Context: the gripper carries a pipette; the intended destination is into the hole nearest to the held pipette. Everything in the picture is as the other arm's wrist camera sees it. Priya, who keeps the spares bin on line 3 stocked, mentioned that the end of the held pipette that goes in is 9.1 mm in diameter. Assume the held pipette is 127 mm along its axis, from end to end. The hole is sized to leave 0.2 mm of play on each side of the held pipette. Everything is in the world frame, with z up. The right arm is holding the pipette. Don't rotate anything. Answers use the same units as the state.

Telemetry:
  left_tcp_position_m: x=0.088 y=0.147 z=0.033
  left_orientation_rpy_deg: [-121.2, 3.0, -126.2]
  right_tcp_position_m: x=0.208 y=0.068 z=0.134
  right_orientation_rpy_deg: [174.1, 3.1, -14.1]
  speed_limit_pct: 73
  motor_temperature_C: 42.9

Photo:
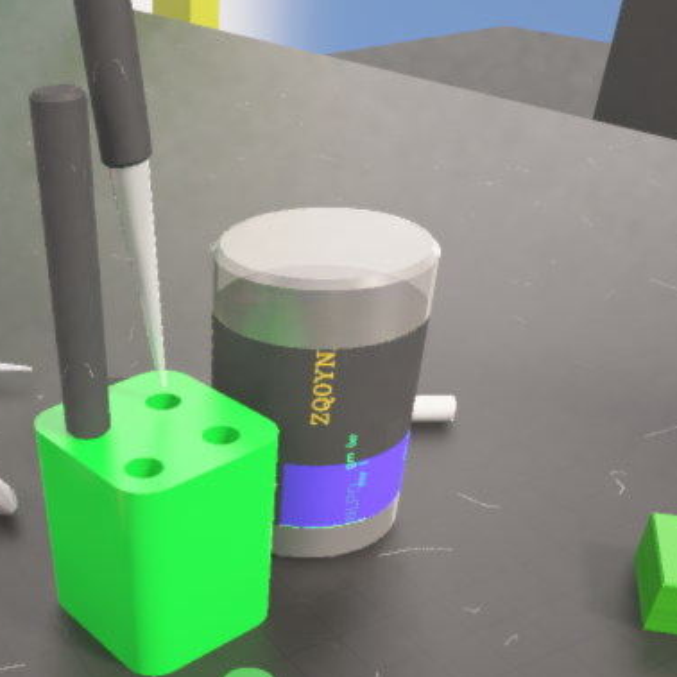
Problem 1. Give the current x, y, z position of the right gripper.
x=0.208 y=0.068 z=0.134

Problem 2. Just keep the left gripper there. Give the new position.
x=0.088 y=0.147 z=0.033
